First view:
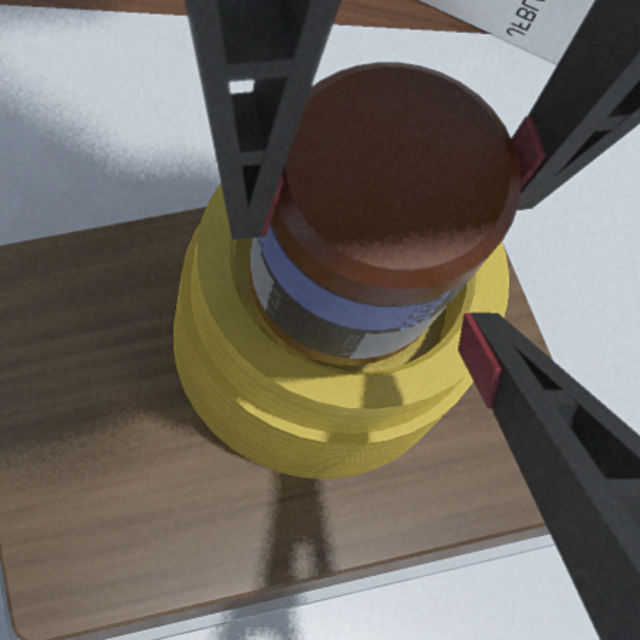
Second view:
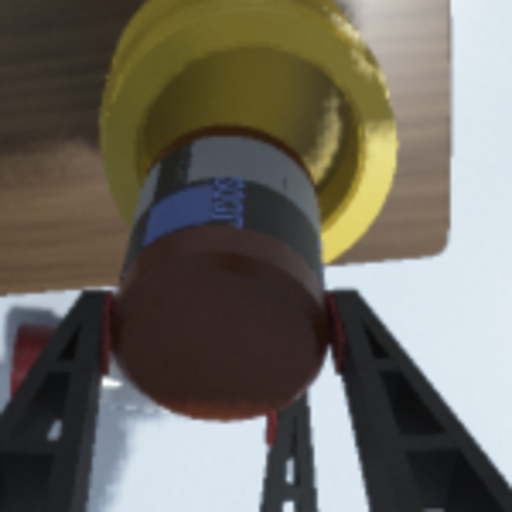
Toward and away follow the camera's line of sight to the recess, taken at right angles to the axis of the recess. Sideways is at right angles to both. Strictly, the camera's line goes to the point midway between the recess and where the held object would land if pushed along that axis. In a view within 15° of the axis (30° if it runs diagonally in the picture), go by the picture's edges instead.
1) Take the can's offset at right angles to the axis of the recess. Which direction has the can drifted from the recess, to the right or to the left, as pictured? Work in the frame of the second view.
It has drifted to the left.
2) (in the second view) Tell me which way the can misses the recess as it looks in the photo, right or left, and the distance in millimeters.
Left, 5.5 millimeters
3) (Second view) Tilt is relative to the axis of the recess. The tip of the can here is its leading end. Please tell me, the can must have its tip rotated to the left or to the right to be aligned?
To the left.
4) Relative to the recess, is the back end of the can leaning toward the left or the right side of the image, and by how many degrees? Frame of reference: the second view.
Toward the left side, 5 degrees
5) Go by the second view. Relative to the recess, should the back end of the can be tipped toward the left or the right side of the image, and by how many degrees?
Toward the right side, 5 degrees
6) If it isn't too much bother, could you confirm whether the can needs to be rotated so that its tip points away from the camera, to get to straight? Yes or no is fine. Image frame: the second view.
Yes
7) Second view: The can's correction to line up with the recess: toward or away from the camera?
Toward
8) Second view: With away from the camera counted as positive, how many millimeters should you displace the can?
-5.5 mm
